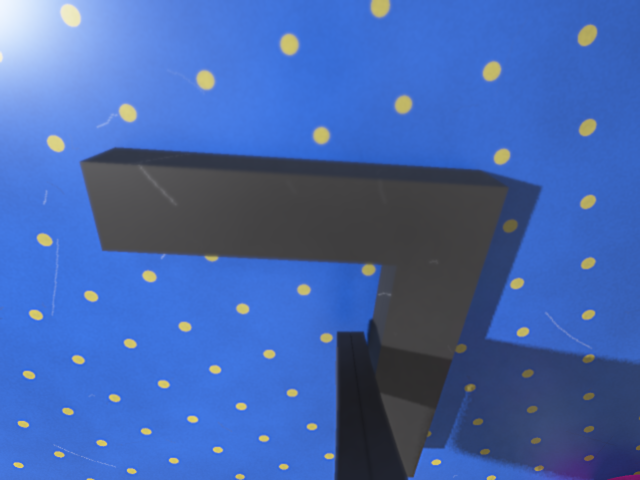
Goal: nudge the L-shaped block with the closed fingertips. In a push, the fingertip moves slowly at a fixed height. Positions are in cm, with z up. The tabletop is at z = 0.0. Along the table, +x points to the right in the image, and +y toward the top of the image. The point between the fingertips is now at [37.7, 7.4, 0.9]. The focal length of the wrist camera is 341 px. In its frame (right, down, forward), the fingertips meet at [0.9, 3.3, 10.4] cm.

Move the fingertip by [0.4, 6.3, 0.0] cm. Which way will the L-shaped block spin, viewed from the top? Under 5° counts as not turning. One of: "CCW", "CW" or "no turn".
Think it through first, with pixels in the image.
The push goes from [348, 347] to [377, 133].
In the image, it goes mostly up.
The center of mass is at [356, 301].
The push's line passes through the center of mass.
Pushing up, through the center of mass, slides it with almost no turn.
Answer: no turn
